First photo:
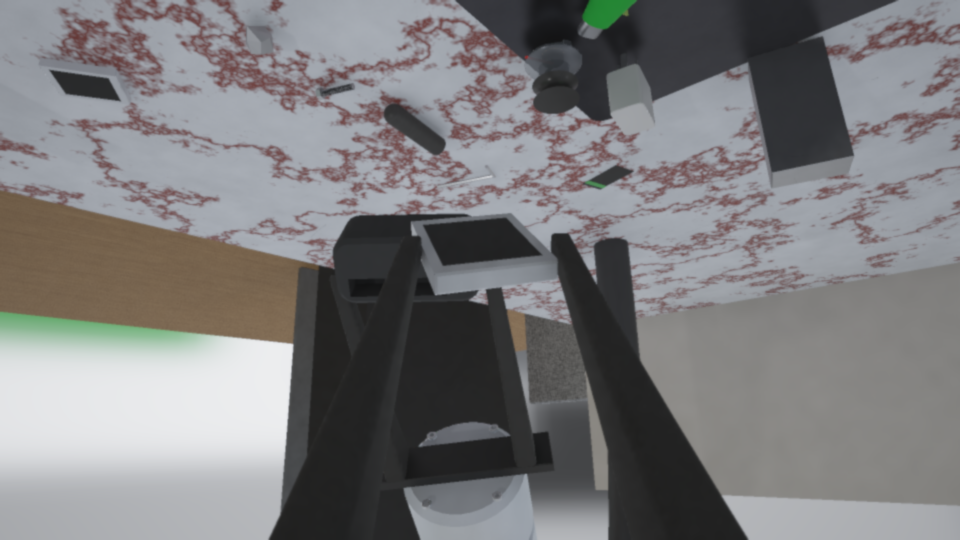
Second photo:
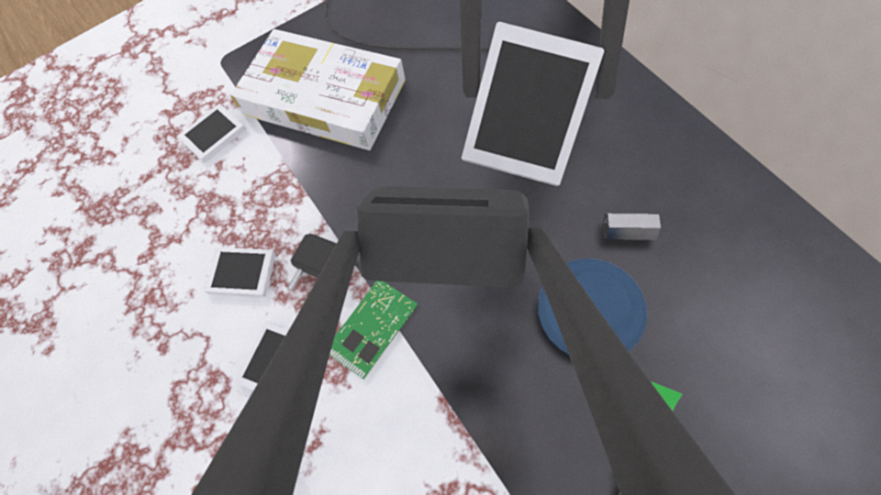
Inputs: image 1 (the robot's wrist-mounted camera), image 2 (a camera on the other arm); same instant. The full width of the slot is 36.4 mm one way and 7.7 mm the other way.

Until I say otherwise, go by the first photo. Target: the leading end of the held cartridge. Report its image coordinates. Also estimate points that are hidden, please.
(461,225)
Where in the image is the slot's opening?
(397,287)
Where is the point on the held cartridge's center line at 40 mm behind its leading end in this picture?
(493,270)
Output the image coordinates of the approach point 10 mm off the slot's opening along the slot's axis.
(394,300)
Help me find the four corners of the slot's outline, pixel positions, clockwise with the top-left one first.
(347,279), (446,277), (447,295), (350,297)
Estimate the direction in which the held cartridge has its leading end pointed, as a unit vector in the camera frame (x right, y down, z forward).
[-0.25, -0.39, 0.89]
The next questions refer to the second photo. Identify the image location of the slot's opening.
(429,201)
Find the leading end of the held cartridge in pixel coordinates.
(509,171)
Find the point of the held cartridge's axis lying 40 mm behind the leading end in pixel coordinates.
(544,53)
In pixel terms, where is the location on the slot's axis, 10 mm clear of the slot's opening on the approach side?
(429,169)
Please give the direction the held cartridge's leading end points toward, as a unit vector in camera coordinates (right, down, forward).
[-0.24, 0.91, 0.32]
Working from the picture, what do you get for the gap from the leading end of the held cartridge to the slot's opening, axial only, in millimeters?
4.3 mm
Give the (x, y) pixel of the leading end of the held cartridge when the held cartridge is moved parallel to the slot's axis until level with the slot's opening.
(509,183)
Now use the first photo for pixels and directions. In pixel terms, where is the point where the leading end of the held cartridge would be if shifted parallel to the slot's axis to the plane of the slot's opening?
(462,220)
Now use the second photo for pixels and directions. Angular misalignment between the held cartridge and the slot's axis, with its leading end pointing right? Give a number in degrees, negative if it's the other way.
-14
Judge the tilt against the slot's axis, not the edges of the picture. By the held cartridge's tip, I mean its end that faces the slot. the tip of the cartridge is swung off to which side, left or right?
left
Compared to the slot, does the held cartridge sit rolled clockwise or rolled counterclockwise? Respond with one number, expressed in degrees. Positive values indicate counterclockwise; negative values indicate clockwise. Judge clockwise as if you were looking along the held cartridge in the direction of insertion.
-1
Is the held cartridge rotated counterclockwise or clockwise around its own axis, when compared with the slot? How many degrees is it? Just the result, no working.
Clockwise, 1°
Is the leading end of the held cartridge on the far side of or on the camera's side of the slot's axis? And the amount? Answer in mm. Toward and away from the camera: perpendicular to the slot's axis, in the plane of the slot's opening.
Far side, 24.9 mm
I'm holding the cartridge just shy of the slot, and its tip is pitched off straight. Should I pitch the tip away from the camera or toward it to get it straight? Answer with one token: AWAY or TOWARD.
AWAY
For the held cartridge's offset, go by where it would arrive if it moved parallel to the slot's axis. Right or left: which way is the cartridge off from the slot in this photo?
It's off to the right.
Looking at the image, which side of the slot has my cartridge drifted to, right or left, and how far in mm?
Right, 26.2 mm
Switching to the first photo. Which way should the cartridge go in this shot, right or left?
It should go left.
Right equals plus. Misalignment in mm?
18.9 mm
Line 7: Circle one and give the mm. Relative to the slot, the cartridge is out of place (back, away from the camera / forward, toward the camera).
Forward, toward the camera, 30.8 mm
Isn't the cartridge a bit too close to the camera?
Yes
